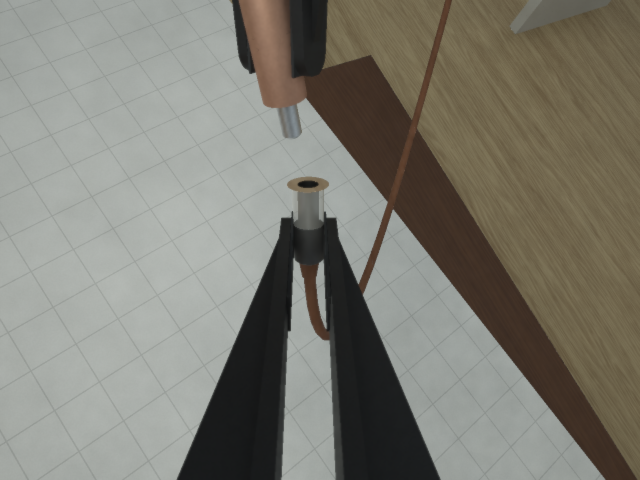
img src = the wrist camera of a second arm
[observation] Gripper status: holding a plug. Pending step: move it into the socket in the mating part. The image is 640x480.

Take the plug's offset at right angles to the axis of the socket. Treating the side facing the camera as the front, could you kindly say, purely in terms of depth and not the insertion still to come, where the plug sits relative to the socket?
Behind it
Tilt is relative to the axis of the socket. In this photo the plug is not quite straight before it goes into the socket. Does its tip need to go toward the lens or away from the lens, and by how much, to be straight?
Toward the lens, 10°
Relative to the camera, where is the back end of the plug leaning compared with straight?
Toward the camera
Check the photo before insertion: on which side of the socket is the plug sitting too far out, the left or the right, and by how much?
The left, 4 mm
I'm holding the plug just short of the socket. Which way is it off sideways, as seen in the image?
Left.
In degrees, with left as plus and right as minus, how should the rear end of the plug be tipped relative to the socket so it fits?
-9°
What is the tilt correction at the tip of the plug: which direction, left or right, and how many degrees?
Left, 9°
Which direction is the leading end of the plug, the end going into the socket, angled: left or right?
right
